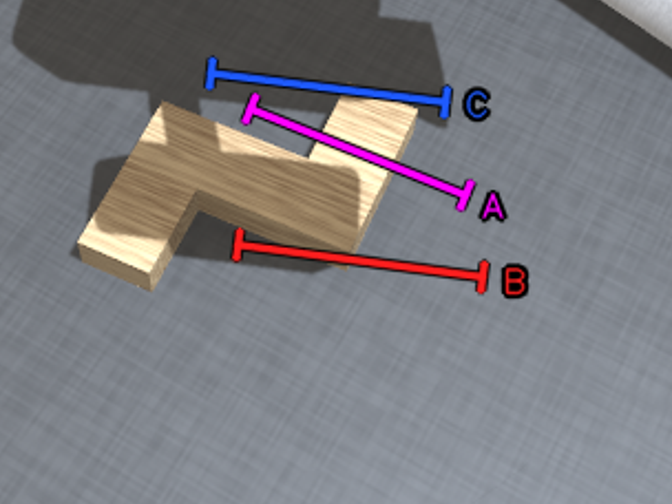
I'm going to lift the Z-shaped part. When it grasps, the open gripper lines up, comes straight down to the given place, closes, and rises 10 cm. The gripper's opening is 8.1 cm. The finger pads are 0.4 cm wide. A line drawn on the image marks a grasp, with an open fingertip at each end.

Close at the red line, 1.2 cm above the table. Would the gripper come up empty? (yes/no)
yes
